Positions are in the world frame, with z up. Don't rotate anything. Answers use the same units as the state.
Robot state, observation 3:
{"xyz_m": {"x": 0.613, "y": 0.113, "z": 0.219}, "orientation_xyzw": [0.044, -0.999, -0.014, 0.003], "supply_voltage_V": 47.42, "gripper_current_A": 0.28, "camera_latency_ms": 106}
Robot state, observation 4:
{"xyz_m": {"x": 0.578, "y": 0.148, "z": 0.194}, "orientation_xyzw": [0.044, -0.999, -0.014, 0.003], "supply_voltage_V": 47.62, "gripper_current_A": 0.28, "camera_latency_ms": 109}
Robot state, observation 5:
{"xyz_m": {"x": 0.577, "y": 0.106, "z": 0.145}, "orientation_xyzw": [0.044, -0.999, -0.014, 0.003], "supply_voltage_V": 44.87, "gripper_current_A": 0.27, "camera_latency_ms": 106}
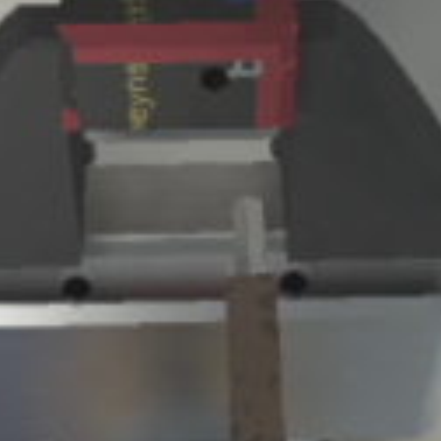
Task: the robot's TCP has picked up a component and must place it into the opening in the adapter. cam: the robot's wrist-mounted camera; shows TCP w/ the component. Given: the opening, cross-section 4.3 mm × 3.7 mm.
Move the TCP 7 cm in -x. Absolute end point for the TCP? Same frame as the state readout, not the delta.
{"x": 0.507, "y": 0.106, "z": 0.145}
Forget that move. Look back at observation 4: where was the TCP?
{"x": 0.578, "y": 0.148, "z": 0.194}
